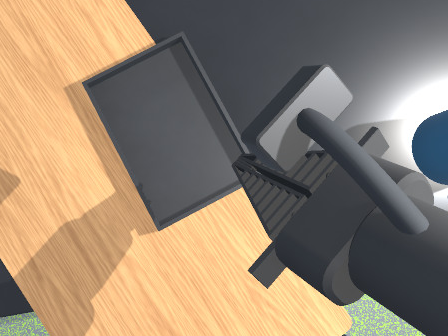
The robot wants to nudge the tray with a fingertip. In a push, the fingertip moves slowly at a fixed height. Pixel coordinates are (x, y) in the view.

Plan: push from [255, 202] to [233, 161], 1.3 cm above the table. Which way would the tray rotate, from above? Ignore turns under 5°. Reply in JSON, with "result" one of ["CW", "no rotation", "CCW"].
{"result": "CCW"}

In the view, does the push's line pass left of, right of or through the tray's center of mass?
Right of it

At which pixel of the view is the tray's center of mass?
[170, 131]

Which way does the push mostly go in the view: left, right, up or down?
up
